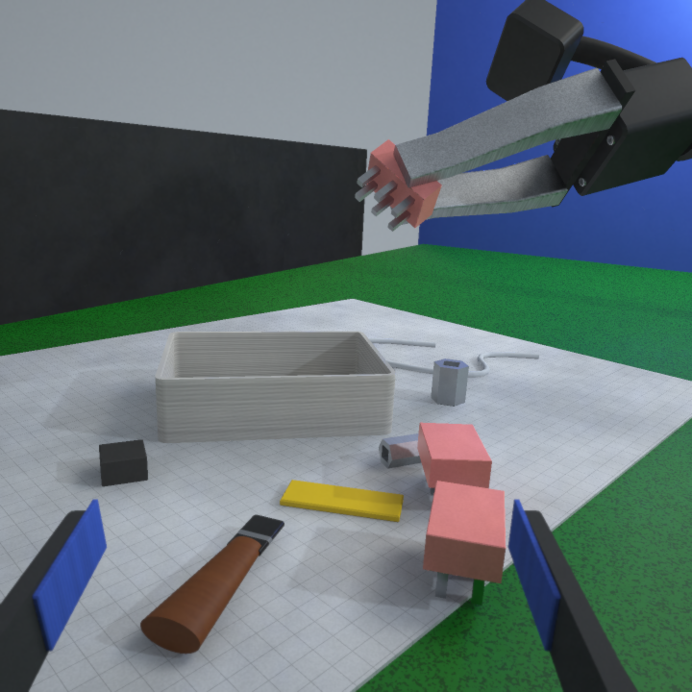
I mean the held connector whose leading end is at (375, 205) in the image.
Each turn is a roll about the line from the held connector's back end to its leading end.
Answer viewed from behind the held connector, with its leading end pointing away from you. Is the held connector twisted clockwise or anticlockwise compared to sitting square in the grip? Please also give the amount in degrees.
0.0°
